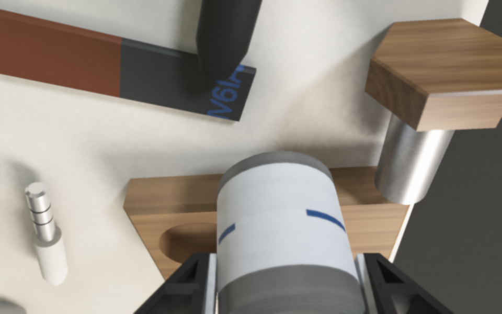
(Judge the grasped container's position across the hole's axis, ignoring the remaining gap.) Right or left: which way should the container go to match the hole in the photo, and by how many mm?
Left, 20 mm
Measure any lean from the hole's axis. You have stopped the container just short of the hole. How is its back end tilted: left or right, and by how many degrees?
Right, 3°
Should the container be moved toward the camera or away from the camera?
away from the camera
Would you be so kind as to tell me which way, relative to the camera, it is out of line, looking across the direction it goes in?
Toward the camera
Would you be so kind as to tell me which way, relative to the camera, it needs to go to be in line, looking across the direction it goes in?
Away from the camera
